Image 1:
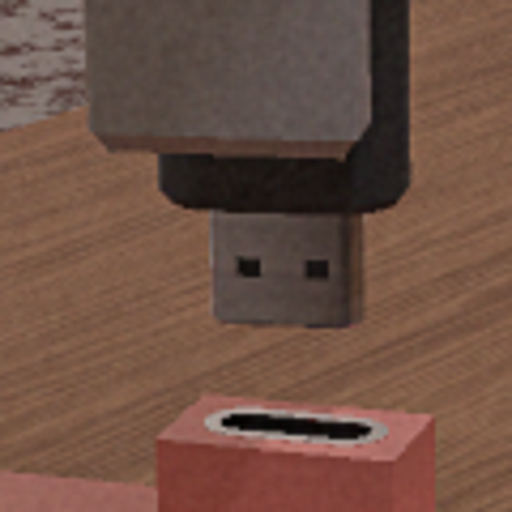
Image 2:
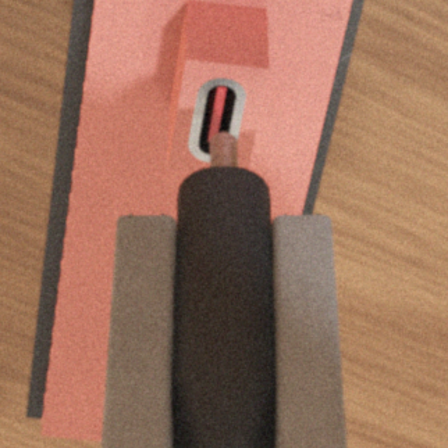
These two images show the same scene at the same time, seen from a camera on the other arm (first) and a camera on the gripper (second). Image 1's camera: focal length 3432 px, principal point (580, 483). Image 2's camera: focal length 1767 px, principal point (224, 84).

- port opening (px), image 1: (296, 427)
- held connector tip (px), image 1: (288, 320)
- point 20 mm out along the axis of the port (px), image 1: (286, 66)
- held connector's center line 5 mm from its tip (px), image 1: (286, 230)
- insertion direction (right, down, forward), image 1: [0.00, 0.94, 0.35]
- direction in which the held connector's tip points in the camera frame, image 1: [0.00, 0.94, 0.35]
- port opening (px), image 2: (217, 120)
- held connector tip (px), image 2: (223, 165)
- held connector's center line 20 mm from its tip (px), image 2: (223, 328)
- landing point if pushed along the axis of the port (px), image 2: (223, 121)
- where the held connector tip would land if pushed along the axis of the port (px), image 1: (291, 430)

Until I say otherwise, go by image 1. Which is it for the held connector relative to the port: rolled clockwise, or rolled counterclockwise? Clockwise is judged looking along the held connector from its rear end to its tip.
counterclockwise

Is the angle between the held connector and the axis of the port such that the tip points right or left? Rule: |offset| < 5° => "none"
none

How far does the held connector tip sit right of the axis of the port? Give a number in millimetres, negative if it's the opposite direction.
-0.2

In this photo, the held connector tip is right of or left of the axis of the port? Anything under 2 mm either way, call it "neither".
neither

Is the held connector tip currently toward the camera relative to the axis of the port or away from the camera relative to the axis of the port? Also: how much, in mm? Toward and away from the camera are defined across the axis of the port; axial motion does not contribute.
toward, 0.6 mm

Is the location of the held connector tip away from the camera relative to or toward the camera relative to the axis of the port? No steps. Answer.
toward
